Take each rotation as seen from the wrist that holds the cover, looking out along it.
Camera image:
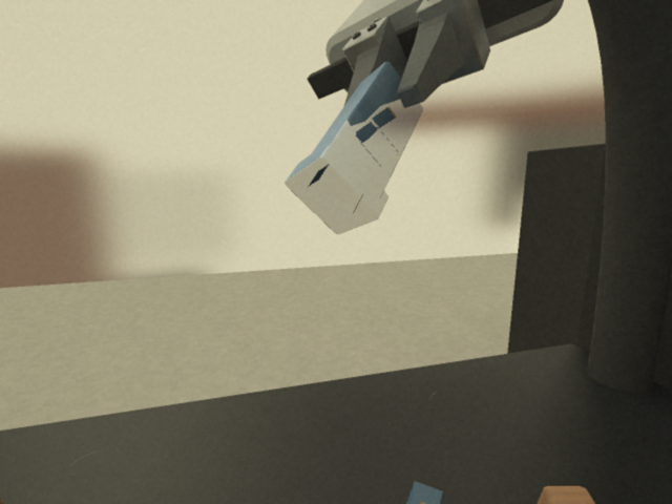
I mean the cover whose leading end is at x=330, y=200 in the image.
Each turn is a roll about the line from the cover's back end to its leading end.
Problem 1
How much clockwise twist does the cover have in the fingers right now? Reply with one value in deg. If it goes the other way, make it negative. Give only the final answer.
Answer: 14
